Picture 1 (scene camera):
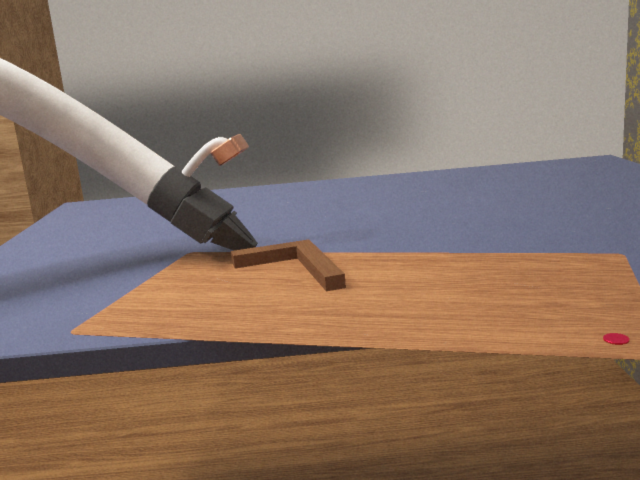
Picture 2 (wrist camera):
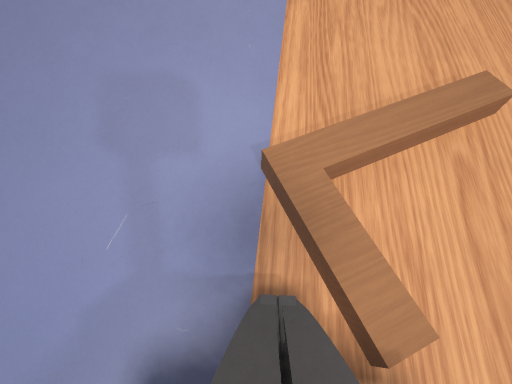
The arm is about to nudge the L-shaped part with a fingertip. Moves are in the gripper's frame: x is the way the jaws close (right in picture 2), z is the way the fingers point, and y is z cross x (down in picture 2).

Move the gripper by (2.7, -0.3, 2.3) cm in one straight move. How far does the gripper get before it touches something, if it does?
About 0.4 cm
